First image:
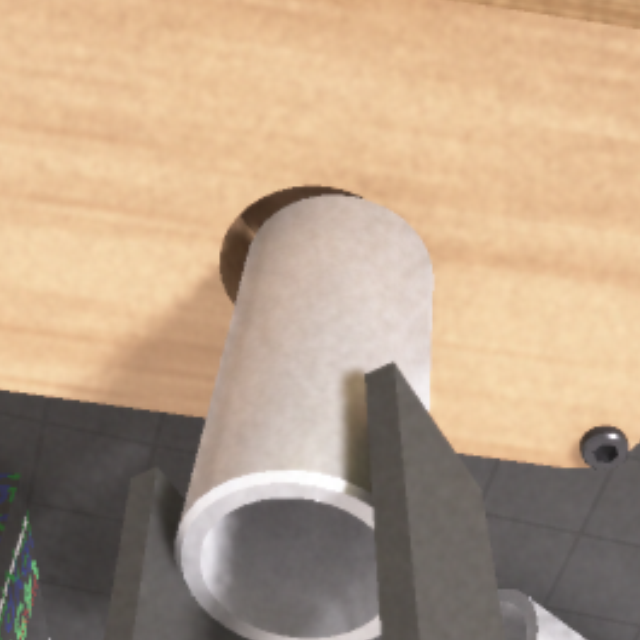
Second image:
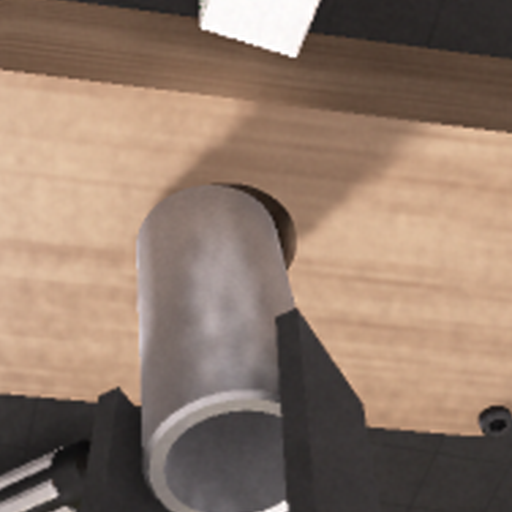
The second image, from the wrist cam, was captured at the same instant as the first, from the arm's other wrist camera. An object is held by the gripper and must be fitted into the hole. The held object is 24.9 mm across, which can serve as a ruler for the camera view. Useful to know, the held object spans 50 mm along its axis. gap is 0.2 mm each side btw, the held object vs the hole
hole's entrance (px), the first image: (313, 266)
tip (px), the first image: (338, 275)
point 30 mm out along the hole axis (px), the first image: (307, 420)
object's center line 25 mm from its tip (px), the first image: (321, 400)
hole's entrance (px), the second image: (226, 243)
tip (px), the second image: (207, 245)
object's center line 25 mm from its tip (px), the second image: (220, 338)
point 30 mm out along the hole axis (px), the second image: (231, 359)
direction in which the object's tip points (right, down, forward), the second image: [-0.10, -0.48, 0.87]
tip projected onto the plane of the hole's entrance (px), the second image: (207, 241)
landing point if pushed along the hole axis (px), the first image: (339, 270)
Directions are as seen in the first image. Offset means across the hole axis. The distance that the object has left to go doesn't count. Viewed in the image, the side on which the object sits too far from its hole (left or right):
Right
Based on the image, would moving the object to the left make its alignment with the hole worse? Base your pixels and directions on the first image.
No
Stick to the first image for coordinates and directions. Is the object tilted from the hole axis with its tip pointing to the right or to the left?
right
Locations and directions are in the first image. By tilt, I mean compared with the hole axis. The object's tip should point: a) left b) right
a
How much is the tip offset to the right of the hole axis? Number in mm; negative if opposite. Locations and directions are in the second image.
-3.4
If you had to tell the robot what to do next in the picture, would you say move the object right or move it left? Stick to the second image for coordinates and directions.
I'd say move it right.
